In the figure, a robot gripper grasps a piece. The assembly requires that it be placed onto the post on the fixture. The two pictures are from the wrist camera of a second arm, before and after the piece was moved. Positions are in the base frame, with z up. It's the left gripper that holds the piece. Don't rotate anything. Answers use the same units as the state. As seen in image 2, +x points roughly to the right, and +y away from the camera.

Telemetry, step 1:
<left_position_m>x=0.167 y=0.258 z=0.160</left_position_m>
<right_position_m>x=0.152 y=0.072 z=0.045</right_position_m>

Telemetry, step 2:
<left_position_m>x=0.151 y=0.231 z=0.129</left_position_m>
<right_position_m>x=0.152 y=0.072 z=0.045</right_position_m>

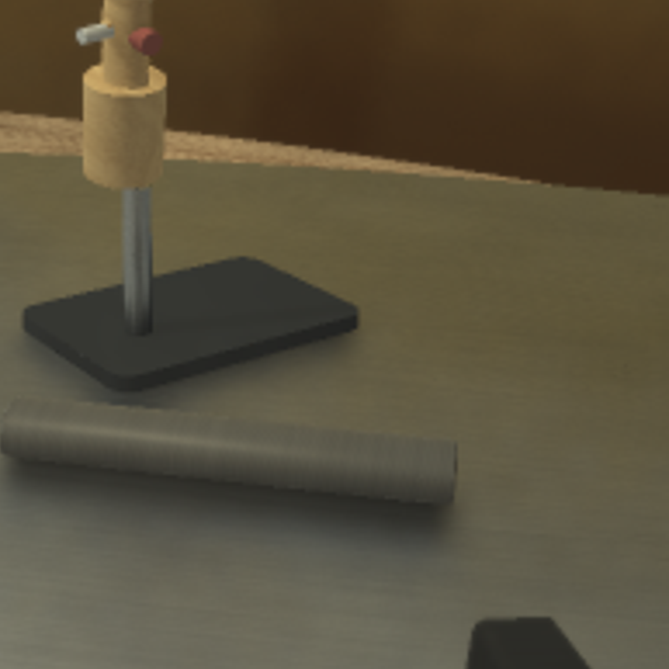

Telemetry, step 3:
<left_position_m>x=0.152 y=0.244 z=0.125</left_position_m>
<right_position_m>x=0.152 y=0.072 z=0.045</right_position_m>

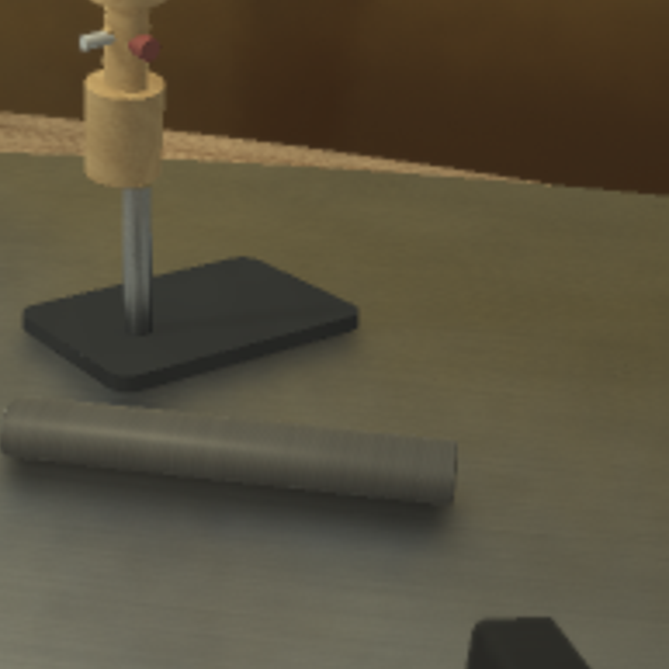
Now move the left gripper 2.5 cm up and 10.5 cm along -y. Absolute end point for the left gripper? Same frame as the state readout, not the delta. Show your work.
Now at x=0.152 y=0.244 z=0.125
Move by x=0.000 y=-0.105 z=0.025
x: 0.152 + 0.000 = 0.152
y: 0.244 - 0.105 = 0.139
z: 0.125 + 0.025 = 0.150
Final answer: x=0.152 y=0.139 z=0.150
